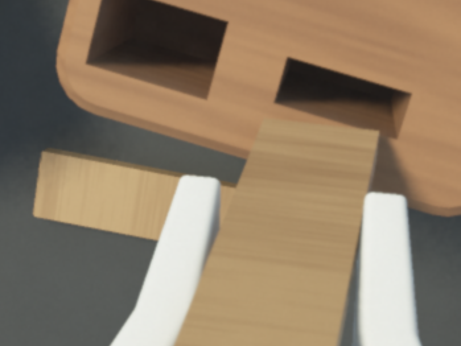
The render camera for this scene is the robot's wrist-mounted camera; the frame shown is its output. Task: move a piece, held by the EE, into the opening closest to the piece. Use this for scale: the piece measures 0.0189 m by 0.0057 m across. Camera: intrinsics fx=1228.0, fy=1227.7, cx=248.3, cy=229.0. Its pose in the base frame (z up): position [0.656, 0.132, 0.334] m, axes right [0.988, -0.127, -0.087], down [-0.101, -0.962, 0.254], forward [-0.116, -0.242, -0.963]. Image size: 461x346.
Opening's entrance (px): (342, 98)
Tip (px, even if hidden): (320, 138)
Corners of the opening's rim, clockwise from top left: (287, 56), (412, 93), (397, 139), (273, 103)
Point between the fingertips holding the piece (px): (290, 222)
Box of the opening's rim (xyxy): [273, 56, 412, 139]
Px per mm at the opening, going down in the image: 6.1
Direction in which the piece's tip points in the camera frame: [0.18, -0.49, 0.85]
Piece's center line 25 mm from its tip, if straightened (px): (315, 170)
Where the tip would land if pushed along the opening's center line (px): (320, 137)
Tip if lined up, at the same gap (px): (342, 99)
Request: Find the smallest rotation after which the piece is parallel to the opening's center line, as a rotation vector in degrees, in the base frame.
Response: [-14, 7, 0]
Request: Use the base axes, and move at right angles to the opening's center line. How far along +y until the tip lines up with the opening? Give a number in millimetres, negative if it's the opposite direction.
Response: 6
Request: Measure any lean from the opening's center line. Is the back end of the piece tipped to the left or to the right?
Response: left
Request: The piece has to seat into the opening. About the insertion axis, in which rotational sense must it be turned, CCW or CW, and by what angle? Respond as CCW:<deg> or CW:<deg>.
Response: CW:12
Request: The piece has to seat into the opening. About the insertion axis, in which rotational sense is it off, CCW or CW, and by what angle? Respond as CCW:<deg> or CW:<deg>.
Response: CCW:12
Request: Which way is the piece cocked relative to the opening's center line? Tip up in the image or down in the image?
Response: Up
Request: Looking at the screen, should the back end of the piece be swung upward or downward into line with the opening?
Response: upward
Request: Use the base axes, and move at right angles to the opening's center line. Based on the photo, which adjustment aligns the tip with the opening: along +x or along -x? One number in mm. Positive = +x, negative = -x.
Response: 4
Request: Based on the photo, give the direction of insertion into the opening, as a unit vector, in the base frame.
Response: [0.00, 0.00, -1.00]
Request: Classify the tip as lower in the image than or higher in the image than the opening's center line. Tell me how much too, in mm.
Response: 6 mm lower
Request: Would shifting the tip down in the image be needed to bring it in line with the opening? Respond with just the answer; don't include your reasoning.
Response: No
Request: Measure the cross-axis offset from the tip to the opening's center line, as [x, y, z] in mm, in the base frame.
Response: [4.3, 6.0, 0.0]
